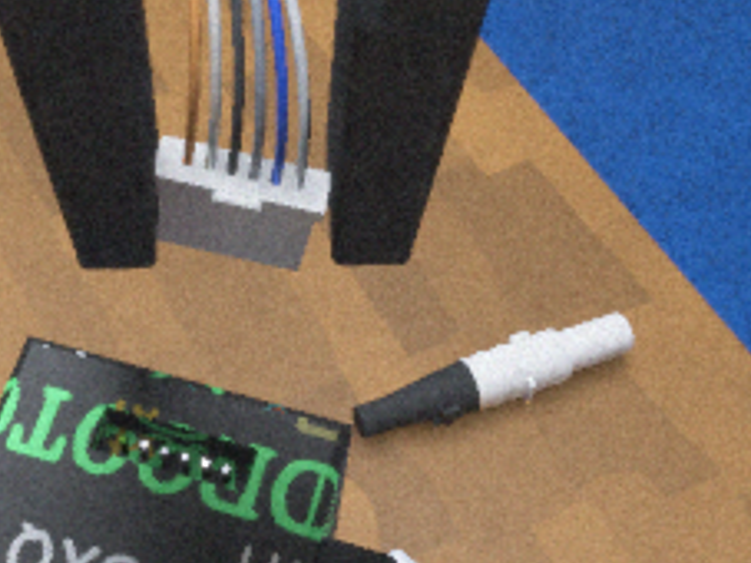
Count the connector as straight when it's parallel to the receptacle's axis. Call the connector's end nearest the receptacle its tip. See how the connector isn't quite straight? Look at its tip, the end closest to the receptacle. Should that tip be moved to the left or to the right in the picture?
Right
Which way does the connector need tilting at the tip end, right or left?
Right
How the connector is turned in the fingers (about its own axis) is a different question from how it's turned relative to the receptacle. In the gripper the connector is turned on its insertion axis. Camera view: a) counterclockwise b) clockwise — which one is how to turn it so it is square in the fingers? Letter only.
a
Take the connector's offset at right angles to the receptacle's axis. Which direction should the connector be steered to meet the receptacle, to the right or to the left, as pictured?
It should be steered to the left.
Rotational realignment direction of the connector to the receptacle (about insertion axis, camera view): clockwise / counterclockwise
clockwise
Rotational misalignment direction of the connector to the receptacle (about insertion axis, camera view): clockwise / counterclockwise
counterclockwise
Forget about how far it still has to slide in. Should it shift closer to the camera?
Yes
